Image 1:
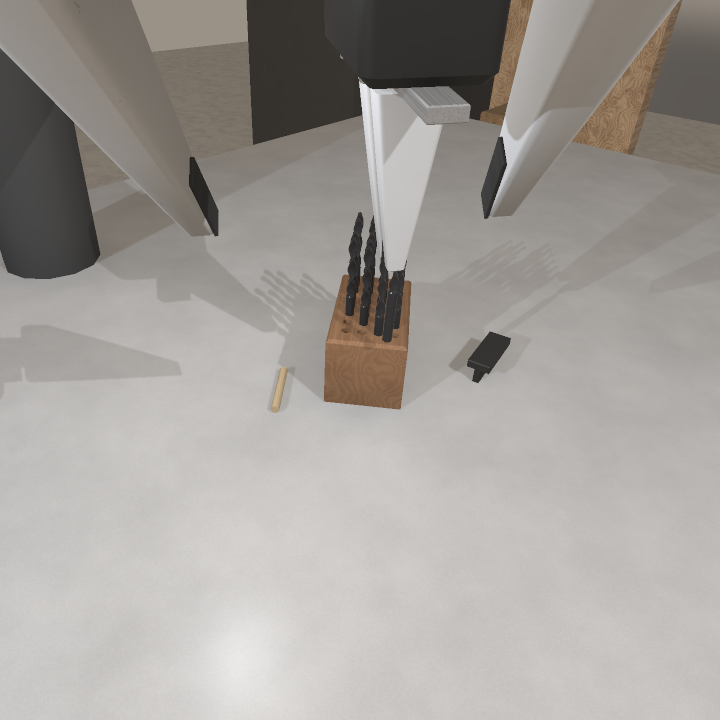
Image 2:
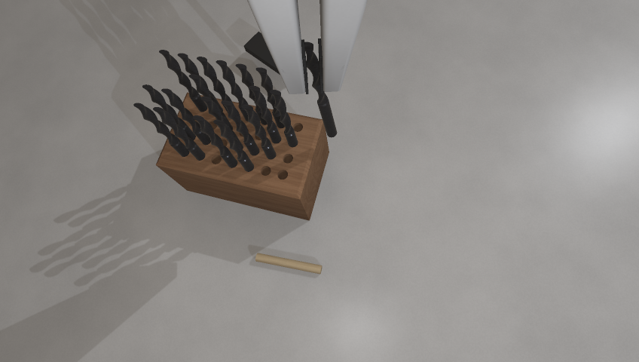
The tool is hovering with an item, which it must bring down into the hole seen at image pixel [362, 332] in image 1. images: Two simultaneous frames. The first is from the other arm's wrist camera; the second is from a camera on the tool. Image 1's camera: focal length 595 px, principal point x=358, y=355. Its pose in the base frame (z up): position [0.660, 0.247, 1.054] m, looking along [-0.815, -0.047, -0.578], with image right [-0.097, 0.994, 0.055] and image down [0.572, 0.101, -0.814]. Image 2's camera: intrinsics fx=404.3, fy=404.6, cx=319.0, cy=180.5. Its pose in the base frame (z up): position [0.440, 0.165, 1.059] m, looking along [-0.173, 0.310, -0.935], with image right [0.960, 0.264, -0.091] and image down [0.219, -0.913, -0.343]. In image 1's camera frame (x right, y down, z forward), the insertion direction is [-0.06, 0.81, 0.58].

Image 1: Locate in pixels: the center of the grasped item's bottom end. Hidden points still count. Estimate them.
x=386, y=340
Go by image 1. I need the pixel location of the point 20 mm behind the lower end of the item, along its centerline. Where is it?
x=391, y=305
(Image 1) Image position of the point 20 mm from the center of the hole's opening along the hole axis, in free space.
x=364, y=300
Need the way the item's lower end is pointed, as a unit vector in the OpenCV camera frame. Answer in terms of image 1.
[-0.09, 0.86, 0.51]
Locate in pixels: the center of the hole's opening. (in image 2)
x=287, y=158
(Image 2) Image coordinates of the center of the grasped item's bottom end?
x=332, y=133
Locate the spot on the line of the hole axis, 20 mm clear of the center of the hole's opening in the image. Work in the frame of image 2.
x=280, y=140
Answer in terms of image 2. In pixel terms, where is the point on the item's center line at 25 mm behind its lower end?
x=323, y=104
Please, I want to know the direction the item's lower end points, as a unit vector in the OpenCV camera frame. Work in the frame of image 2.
[0.17, 0.38, 0.91]
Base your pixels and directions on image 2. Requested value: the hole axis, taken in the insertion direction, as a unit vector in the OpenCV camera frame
[0.09, 0.34, 0.93]
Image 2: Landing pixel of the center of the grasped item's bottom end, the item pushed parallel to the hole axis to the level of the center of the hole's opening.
x=333, y=141
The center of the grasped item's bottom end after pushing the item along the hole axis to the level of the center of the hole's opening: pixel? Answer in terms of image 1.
x=385, y=355
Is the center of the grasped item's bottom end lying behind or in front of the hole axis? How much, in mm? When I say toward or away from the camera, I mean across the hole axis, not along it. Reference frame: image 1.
20 mm in front
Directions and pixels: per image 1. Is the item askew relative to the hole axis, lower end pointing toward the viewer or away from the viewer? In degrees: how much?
5 deg toward
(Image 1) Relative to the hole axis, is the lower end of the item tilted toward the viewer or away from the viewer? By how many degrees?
5 deg toward
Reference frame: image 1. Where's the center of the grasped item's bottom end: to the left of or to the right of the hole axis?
Right
